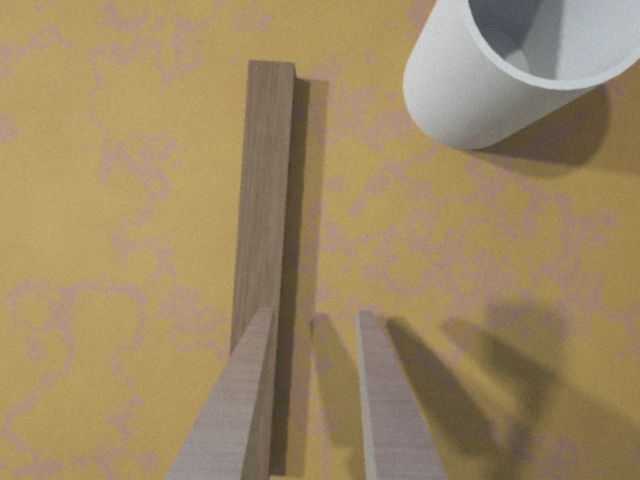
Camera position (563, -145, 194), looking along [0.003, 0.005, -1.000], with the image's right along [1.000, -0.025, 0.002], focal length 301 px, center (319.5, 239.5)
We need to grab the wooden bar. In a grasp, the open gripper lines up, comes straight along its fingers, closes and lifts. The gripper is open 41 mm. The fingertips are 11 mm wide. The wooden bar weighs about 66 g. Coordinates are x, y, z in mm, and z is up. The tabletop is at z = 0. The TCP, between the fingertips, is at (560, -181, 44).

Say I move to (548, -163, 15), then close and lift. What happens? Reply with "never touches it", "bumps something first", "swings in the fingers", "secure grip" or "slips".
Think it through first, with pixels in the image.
Open fingertips: (260, 271) and (329, 273)
Their height above the table: 15 mm
Way in: a finger hits the wooden bar at (259, 281).
Answer: bumps something first

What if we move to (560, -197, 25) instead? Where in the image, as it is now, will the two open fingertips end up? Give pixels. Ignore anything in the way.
(280, 332) and (353, 335)

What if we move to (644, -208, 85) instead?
(493, 408) and (606, 412)

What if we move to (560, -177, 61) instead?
(268, 312) and (361, 315)

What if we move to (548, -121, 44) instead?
(247, 191) and (330, 194)
